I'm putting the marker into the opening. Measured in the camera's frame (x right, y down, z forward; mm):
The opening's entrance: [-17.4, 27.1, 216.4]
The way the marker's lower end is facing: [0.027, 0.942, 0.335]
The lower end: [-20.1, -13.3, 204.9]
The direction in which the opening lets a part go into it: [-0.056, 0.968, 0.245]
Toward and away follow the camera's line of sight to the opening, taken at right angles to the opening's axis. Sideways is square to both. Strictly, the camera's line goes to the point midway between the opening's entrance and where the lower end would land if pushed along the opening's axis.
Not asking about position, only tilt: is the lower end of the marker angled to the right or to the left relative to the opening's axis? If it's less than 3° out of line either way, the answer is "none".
Right
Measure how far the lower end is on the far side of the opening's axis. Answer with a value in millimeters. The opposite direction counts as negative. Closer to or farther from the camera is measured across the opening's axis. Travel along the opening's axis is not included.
-1
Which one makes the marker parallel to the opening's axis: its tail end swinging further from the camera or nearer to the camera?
Further
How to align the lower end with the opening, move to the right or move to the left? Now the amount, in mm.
Right, 5 mm
